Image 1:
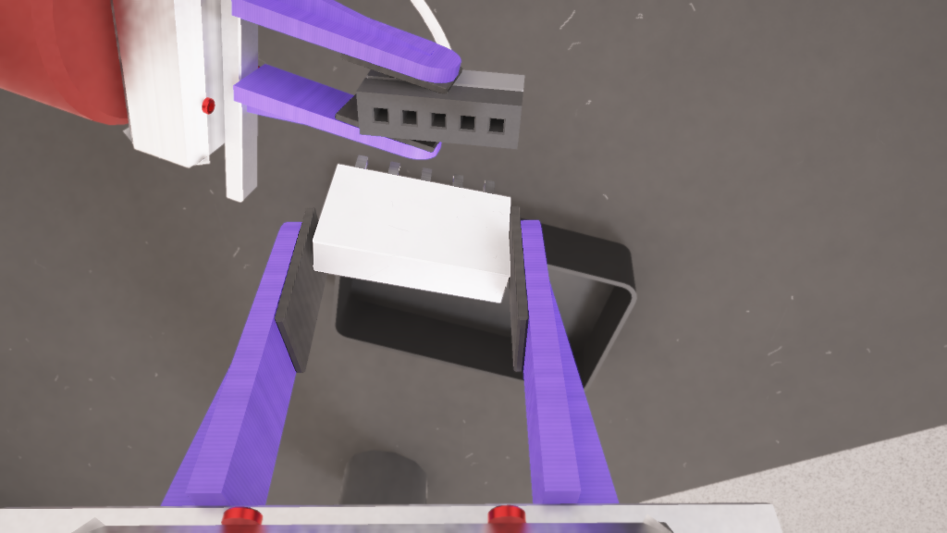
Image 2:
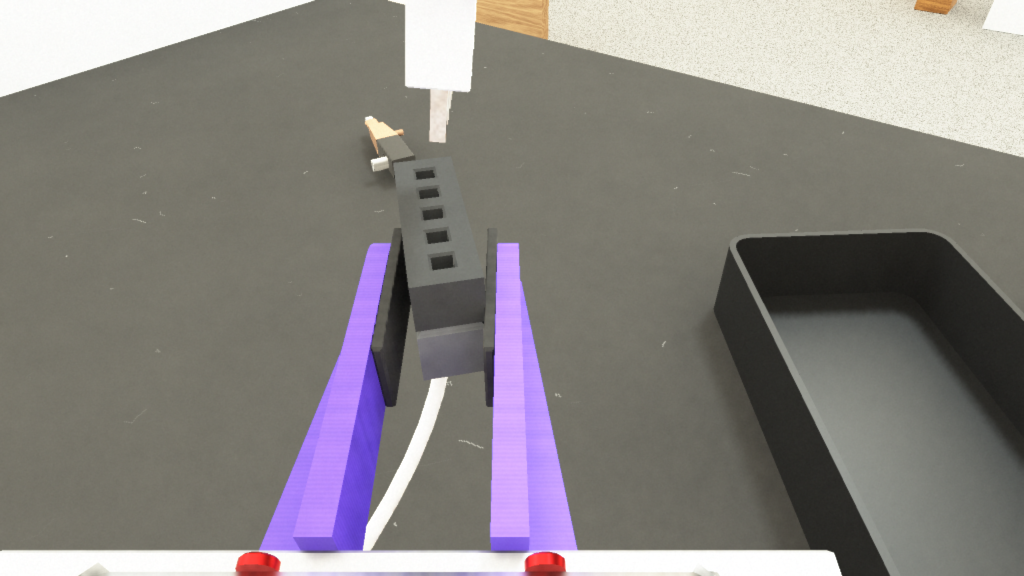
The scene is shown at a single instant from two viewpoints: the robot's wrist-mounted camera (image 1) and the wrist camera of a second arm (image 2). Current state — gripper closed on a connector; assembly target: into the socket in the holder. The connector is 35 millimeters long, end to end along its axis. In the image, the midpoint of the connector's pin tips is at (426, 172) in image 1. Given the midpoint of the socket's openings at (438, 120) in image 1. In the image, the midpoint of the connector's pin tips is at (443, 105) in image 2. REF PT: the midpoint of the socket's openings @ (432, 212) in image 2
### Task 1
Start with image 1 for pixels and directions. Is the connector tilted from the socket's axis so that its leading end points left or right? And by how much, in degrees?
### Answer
6 degrees left
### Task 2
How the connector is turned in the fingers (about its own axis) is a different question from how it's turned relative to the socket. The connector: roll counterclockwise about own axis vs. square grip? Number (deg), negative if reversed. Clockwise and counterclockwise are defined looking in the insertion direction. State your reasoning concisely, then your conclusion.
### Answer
Across its leading end, its midline runs from (358, 158) to (493, 185)
Square in the fingers, that would run from (358, 170) to (495, 173)
So it's rolled about 12° clockwise
Final answer: -12
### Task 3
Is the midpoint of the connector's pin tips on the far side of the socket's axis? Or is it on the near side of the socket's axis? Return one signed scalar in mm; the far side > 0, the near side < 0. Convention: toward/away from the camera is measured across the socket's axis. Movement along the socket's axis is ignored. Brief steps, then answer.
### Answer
Image 1: leading end at (426, 172), socket at (438, 120)
Image 2: leading end at (443, 105), socket at (432, 212)
Let g be the gap along the axis, d the offset away from image 1's camera, and s the offset to the right in image 1
s ≈ 1.5 mm
In image 1 it looks 12.8 mm out along the axis: 0.44 g + 0.9 d - 0.01 s = 12.8
In image 2 it looks 18.1 mm out along the axis: 0.85 g - 0.13 d + 0.51 s = 18.1
Solving: g = 21.0 mm, d = 4.0 mm
Final answer: 4.0
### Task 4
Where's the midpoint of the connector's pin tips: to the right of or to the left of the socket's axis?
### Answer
Right
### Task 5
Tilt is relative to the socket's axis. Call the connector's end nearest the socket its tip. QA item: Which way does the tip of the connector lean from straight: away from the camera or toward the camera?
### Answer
The tip leans 6° toward the camera.
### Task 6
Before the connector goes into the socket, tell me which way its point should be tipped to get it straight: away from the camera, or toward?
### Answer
Away
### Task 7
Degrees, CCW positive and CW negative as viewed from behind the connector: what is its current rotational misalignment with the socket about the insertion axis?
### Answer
-10°
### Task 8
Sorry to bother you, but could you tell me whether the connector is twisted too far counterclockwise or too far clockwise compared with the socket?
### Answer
Clockwise
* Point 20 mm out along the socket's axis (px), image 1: (426, 155)
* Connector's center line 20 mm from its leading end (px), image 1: (418, 226)
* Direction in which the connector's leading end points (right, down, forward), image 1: [0.04, -0.72, 0.69]
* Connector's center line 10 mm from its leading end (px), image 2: (445, 46)
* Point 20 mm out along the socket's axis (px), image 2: (420, 114)
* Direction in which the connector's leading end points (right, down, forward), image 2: [-0.09, 0.83, 0.55]
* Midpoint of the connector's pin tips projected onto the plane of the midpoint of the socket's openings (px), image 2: (453, 208)
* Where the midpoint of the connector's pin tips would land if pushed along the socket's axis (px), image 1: (439, 134)
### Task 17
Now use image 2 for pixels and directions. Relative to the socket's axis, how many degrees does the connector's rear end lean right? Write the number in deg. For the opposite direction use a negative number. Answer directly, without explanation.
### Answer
8
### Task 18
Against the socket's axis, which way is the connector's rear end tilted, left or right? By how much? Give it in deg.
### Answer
8 degrees right
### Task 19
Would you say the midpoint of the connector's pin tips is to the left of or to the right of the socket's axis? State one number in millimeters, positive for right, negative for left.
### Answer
4.1
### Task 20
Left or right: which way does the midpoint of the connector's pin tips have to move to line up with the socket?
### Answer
Left
